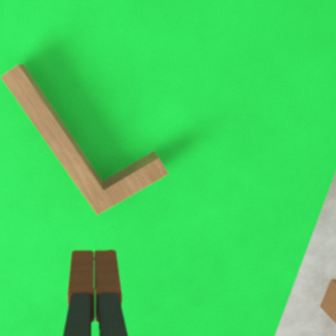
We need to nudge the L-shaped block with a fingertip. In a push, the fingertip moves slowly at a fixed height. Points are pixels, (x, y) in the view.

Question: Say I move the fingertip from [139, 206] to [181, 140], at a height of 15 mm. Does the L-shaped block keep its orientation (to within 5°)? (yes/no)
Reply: no

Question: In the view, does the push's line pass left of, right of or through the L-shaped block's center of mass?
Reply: Right of it

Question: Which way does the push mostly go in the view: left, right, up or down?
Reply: up
